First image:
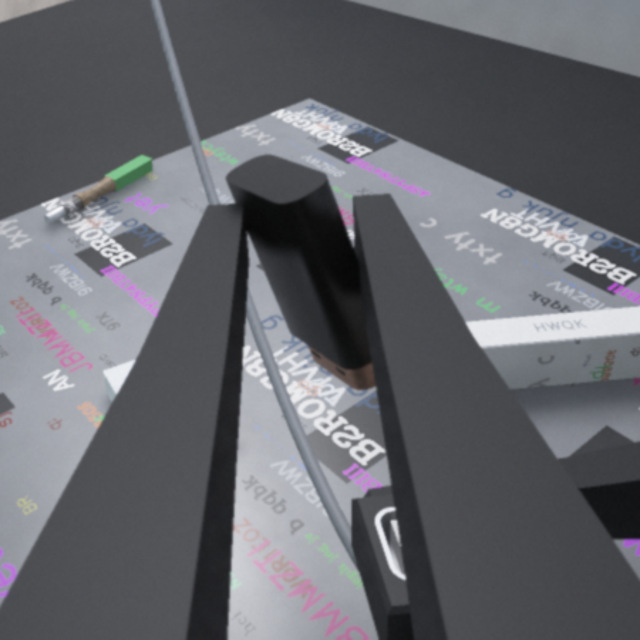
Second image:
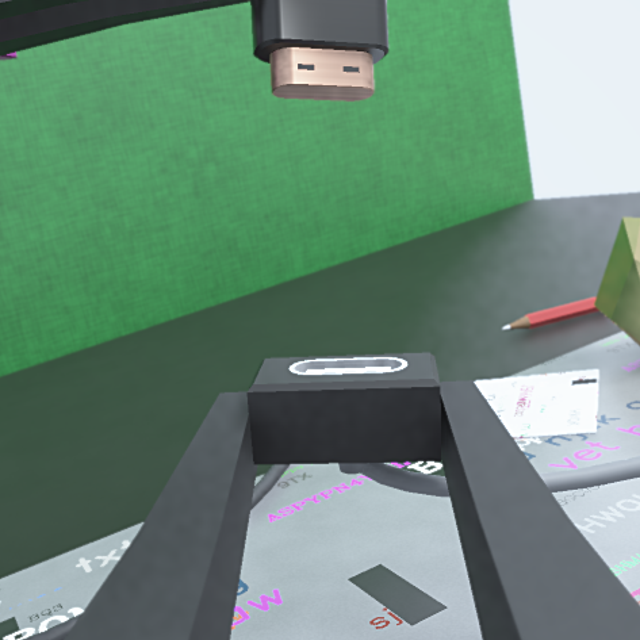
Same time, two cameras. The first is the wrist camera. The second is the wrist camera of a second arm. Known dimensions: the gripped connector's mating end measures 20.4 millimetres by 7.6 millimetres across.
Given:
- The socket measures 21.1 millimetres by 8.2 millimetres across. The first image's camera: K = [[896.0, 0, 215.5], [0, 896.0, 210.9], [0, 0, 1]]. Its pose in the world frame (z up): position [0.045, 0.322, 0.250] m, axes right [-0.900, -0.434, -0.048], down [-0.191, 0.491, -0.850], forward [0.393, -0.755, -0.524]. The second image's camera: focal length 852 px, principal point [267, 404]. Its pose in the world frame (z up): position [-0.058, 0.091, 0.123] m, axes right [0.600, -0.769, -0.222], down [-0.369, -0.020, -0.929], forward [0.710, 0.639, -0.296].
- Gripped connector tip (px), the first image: [348, 365]
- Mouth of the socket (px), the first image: [404, 542]
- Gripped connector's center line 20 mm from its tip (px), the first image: [316, 285]
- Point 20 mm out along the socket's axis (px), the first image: [407, 471]
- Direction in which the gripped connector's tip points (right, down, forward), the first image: [0.36, 0.84, 0.40]
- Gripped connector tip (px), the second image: [323, 93]
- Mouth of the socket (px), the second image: [347, 366]
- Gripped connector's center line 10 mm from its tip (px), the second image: [320, 41]
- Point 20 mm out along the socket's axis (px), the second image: [343, 264]
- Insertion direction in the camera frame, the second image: [0.07, 0.94, 0.33]
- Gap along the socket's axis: 50.6 mm
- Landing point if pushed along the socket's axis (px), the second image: [335, 347]
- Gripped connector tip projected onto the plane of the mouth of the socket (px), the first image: [347, 558]

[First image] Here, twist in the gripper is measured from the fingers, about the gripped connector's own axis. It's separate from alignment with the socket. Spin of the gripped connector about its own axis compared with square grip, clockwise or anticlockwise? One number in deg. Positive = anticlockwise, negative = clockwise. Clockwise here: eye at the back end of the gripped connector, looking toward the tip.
32

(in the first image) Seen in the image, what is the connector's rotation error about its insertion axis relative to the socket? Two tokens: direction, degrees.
anticlockwise 23

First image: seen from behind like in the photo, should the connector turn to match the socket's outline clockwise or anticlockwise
clockwise

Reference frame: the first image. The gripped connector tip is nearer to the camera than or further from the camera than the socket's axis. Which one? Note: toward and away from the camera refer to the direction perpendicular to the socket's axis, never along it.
Nearer

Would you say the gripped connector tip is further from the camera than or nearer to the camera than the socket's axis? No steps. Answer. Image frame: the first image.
Nearer

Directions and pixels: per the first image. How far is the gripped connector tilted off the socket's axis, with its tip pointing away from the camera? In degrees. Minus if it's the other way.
6

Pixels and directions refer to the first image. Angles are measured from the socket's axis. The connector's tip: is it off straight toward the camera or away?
Away, by 6°.

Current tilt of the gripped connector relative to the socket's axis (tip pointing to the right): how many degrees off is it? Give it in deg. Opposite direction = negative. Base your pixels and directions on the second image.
0
